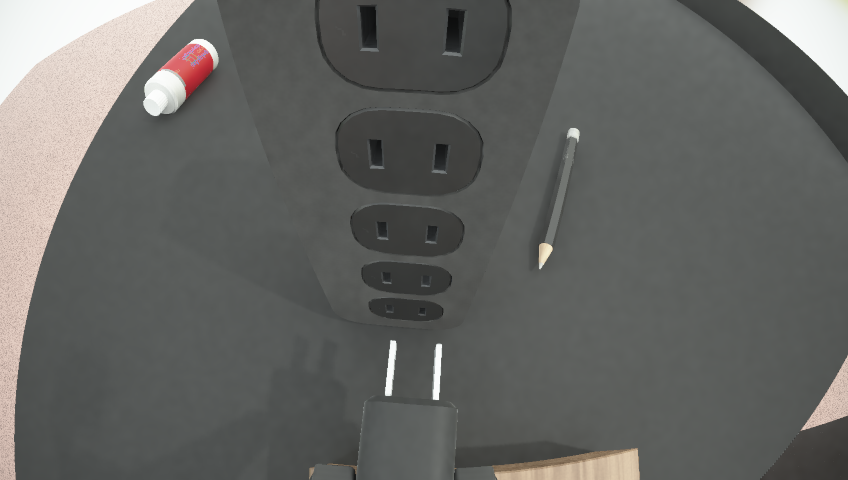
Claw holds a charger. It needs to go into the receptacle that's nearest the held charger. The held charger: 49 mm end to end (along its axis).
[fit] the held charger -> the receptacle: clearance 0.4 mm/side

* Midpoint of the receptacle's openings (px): (406, 279)
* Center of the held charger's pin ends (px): (416, 344)
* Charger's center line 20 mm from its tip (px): (410, 414)
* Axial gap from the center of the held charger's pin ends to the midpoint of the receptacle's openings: 22 mm
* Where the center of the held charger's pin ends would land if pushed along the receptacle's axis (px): (421, 276)
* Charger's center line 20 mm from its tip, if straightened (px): (410, 414)

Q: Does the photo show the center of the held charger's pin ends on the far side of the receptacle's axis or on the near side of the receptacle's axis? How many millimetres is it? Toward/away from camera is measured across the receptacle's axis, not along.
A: 3 mm to the near side

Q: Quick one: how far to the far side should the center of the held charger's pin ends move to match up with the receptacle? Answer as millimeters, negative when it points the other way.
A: 3

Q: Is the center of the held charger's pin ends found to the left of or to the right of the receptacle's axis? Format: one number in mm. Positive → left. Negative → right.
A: -5

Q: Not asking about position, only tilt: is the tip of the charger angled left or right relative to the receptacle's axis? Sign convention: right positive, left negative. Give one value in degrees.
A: 0

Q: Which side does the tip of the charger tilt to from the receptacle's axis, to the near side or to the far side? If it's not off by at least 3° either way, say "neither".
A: neither
